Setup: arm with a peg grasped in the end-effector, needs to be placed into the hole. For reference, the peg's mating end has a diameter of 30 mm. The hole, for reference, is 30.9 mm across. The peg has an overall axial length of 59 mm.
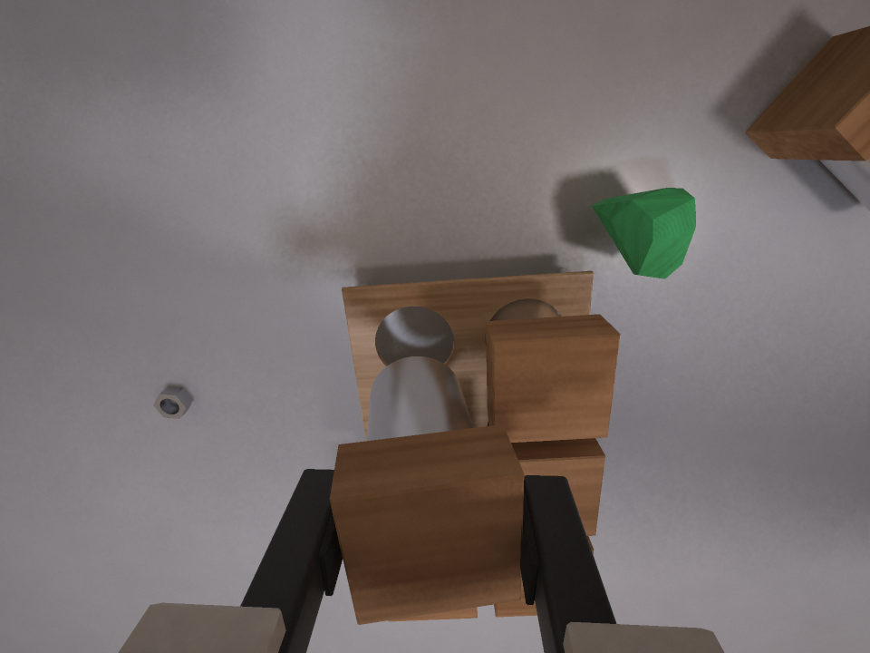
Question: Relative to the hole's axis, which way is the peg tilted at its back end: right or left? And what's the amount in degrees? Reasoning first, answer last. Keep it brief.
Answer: Tip at (415, 393)
50 mm back along its center line: (430, 517)
If it were straight, that would be at (407, 519)
The difference has a component of 23.3 px right
At about 4.56 px/mm, that's 23.3 / 4.56 = 5.1 mm
Its back end leans asin(5.1 / 50) = 6° that way, so its tip points left
=> 6° right
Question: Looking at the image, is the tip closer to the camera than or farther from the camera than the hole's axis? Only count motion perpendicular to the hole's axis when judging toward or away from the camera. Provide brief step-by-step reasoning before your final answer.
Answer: Tip at (415, 393), hole at (414, 343)
Gap along the axis ≈ 27.4 mm
Pushed straight in, it lands at (418, 355)
Its miss has a component of 11.7 px farther from the camera
Scale that way ≈ 2.28 px/mm
Offset = 11.7 / 2.28 = 5.1 mm
=> farther
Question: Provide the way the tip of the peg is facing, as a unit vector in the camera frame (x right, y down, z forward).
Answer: [-0.10, -0.38, 0.92]
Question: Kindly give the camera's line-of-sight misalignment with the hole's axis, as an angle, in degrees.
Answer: 26
